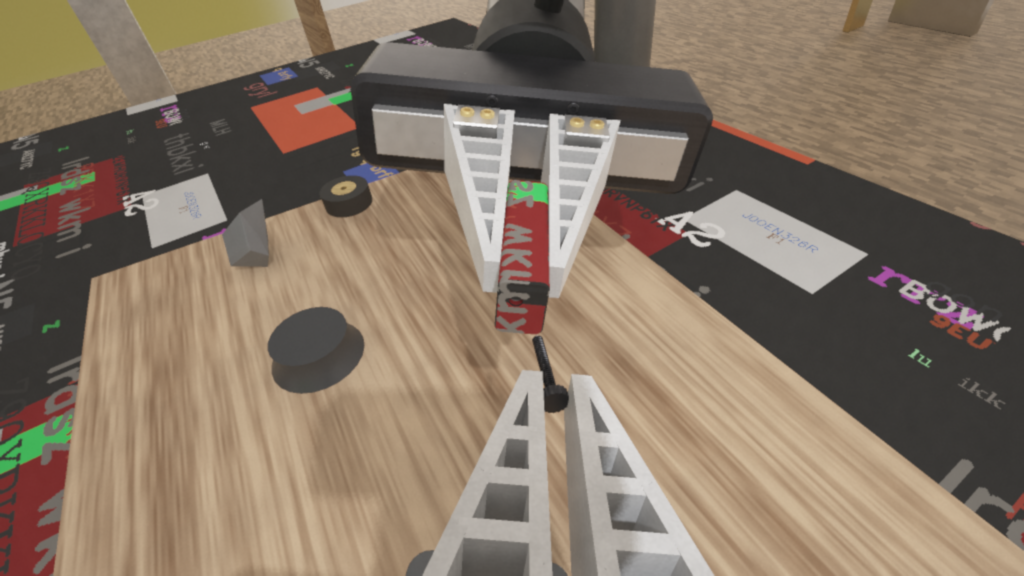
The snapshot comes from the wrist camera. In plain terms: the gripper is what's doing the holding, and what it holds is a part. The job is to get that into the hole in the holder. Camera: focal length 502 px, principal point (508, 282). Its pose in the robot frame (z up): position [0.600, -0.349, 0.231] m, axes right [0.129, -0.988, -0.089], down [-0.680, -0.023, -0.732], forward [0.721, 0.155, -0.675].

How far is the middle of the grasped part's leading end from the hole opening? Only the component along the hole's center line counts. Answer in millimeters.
13.4 mm

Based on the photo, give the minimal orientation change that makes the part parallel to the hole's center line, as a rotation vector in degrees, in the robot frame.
[0, -4, -12]

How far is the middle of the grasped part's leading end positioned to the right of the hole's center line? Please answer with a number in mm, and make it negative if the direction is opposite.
6.2

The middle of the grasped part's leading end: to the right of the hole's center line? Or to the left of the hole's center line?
right

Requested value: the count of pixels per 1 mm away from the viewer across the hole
2.5

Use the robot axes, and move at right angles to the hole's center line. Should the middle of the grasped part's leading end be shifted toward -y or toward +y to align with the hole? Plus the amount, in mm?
6.1 mm +y

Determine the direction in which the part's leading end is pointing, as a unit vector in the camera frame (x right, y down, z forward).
[-0.15, -0.60, 0.79]

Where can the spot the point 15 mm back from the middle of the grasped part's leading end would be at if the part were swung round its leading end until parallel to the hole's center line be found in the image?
(536, 385)

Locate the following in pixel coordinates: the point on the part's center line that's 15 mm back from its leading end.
(549, 381)

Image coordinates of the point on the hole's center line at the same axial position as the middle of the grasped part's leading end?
(513, 336)

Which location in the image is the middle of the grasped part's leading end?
(537, 338)

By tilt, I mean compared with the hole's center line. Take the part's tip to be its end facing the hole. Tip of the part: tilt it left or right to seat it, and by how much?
Right by 11°

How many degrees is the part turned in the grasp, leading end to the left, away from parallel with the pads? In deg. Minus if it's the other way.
11

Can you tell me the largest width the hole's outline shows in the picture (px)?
14

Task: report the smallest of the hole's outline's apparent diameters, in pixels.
10

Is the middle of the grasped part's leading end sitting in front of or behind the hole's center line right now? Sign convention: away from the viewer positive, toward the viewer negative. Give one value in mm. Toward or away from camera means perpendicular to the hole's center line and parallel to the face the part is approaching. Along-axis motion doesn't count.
0.5

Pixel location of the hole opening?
(515, 301)

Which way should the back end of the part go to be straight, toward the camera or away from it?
Away from the camera, by 5°.

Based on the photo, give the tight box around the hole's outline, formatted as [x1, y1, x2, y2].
[508, 296, 522, 306]
